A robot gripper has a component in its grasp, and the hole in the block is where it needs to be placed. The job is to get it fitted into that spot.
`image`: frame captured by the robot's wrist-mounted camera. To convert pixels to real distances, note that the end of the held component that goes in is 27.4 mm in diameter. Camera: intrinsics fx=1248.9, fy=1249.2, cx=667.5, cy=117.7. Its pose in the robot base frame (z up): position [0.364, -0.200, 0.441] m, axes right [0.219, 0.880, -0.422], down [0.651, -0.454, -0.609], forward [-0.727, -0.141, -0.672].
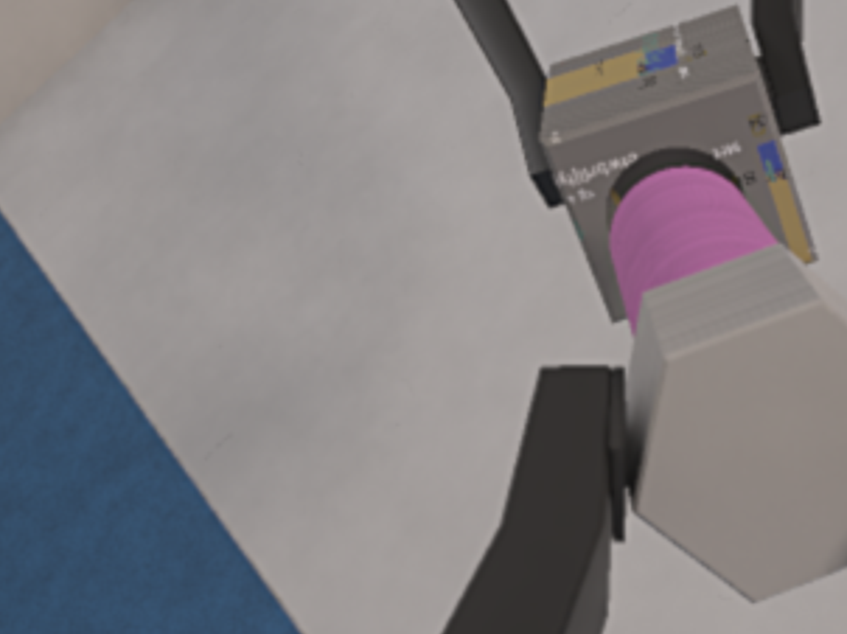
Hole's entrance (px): [676, 212]
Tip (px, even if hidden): [681, 236]
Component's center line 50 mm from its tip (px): [725, 326]
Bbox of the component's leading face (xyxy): [620, 175, 743, 296]
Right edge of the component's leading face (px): [742, 227]
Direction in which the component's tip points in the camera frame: [-0.12, -0.17, 0.98]
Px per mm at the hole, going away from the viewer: 4.2
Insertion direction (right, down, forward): [-0.04, -0.37, 0.93]
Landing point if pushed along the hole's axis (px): [673, 167]
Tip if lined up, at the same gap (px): [684, 286]
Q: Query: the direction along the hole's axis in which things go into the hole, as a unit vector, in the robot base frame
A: [-0.93, 0.00, -0.38]
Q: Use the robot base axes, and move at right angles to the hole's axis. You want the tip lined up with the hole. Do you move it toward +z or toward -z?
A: -z
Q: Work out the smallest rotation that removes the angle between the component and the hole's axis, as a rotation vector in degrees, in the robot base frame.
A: [4, 8, -9]
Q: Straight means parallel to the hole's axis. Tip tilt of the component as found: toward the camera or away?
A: As found, the tip is tilted 11° away from the camera.
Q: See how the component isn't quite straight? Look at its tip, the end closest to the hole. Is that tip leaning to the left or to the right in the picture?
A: Left
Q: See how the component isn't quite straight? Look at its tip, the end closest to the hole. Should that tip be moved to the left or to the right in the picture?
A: Right
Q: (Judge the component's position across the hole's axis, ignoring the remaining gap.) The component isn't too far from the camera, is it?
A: No, it isn't.
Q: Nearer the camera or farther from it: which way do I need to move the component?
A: Farther from it.
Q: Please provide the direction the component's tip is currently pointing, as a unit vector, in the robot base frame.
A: [-0.85, -0.16, -0.50]
